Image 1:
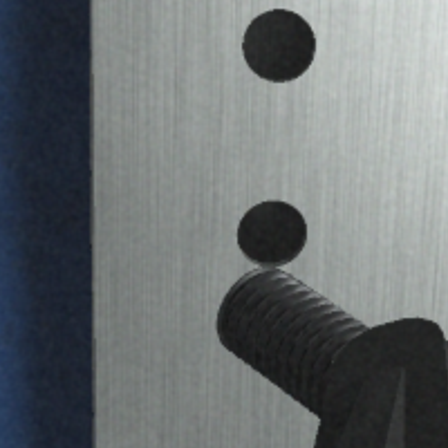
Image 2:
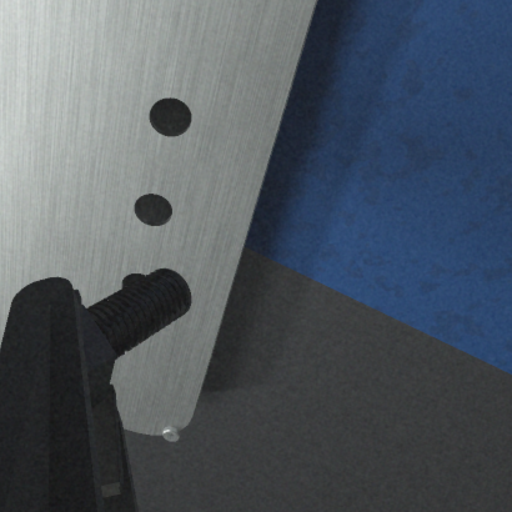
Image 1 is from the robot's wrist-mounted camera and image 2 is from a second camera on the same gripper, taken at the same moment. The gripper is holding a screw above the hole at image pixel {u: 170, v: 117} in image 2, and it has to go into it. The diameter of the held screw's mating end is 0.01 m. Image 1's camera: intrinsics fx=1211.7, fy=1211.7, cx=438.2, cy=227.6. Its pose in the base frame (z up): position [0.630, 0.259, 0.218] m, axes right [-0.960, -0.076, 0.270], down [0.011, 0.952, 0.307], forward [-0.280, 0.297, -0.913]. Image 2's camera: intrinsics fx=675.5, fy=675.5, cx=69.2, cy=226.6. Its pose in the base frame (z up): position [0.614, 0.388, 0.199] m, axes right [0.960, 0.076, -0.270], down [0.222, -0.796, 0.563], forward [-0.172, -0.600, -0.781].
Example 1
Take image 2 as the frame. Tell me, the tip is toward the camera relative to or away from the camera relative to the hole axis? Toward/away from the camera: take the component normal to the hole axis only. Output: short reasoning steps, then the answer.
Image 2: tip at [170, 292], hole at [170, 117]
Image 1: tip at [254, 308], hole at [272, 234]
Let g be the gap along the axis, d the offset away from image 2's camera, and s the offset to the right in image 2
s ≈ 10.2 mm
In image 2 it looks 30.1 mm out along the axis: 0.45 g + 0.89 d - 0.06 s = 30.1
In image 1 it looks 6.1 mm out along the axis: 0.34 g - 0.82 d - 0.46 s = 6.1
Solving: g = 51.8 mm, d = 8.3 mm
Answer: away
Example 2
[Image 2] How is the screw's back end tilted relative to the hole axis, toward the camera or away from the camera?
toward
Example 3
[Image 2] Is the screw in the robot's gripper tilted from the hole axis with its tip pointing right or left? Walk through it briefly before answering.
Tip at [170, 292]
20 mm back along its center line: [99, 334]
If it were straight, that would be at [151, 370]
The difference has a component of 60.1 px left
At about 6.15 px/mm, that's 60.1 / 6.15 = 9.8 mm
Its back end leans asin(9.8 / 20) = 29° that way, so its tip points right
Answer: right
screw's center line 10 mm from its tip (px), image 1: [315, 351]
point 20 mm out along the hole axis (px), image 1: [294, 282]
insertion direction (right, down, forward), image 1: [-0.27, -0.31, 0.91]
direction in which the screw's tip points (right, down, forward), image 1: [-0.69, -0.38, 0.62]
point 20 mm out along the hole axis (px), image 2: [156, 158]
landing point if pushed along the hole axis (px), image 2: [202, 158]
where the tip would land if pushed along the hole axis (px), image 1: [206, 174]
